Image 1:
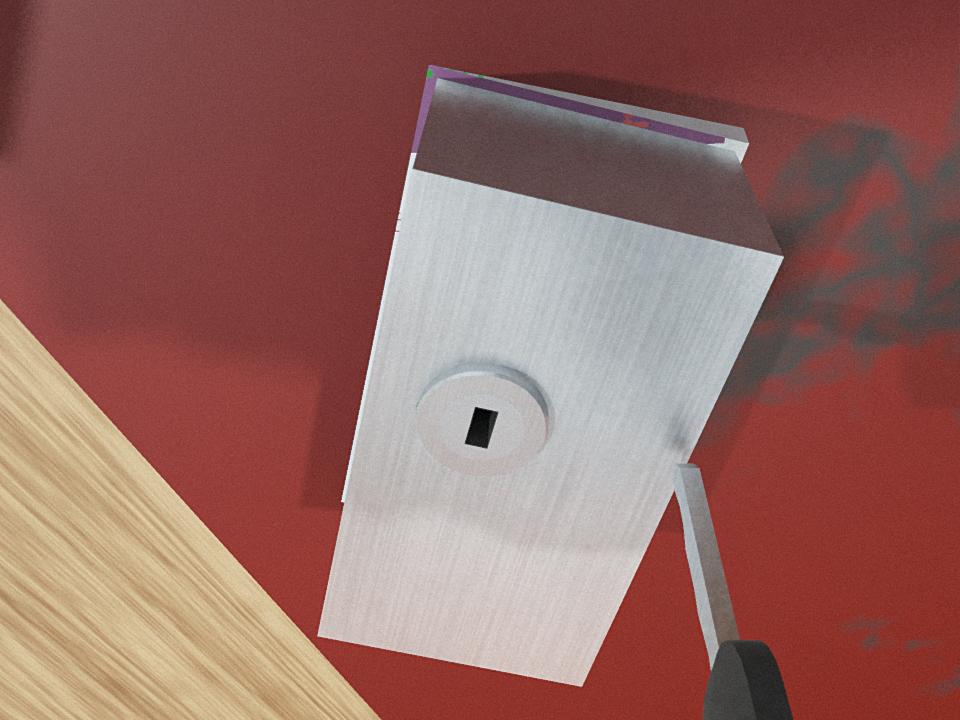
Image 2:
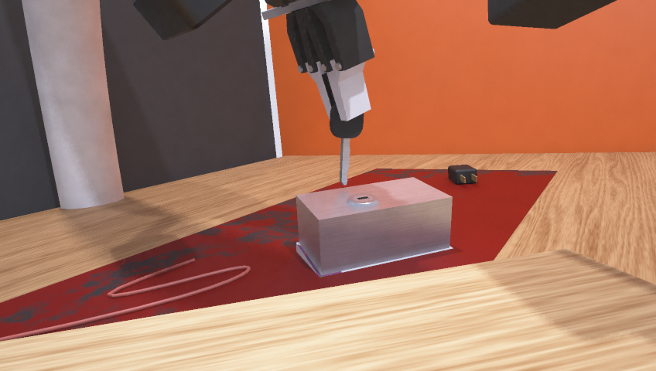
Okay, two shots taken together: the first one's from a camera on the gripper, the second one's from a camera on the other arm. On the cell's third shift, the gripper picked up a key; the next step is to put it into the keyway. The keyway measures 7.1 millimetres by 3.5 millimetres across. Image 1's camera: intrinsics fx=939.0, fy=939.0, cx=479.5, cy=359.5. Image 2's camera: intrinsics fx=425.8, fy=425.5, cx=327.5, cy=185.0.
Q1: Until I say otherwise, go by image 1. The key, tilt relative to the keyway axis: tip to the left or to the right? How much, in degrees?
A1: left, 2°
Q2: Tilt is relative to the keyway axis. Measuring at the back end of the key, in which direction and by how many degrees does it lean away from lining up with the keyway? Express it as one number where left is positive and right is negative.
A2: -2°
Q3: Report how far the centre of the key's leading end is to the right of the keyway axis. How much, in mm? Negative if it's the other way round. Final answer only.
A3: 28.9
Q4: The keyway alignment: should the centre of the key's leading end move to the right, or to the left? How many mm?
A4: left, 28.9 mm
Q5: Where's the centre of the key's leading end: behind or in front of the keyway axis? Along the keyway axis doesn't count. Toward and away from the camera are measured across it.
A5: behind
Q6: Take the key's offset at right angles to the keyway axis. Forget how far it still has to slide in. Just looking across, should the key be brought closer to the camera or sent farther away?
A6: closer
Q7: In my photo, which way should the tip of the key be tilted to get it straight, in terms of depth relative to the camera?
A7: Away from the camera
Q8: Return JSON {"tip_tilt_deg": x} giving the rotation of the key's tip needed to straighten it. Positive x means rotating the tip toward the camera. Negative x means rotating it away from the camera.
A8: {"tip_tilt_deg": -7}
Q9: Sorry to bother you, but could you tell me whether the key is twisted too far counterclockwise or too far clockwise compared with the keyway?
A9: Counterclockwise
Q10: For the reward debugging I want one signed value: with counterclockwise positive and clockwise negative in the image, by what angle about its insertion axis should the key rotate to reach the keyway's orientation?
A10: -13°
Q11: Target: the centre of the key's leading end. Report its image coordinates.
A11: [683, 467]
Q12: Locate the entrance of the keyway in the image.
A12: [481, 427]
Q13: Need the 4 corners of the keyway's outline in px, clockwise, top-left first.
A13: [475, 406], [498, 411], [487, 448], [464, 443]
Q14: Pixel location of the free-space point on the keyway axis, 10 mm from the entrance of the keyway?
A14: [477, 473]
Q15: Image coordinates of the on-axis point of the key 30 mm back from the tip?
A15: [722, 648]
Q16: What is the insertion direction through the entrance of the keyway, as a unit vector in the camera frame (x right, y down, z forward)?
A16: [0.05, -0.56, 0.83]
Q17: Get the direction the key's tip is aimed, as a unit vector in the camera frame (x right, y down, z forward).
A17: [0.00, -0.66, 0.75]
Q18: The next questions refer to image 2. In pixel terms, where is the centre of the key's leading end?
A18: [344, 184]
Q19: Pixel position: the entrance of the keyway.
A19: [362, 198]
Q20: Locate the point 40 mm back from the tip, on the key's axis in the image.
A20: [346, 127]
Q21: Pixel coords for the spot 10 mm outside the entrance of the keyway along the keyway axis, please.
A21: [362, 183]
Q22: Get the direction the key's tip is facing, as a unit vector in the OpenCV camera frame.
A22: [-0.04, 0.98, 0.21]
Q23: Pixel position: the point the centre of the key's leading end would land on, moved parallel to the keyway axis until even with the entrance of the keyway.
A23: [344, 185]
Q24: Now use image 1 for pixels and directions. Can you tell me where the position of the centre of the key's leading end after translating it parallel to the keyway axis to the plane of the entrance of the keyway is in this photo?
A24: [682, 466]
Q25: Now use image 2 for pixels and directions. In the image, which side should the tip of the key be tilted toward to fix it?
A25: Right
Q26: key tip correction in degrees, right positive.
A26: 4
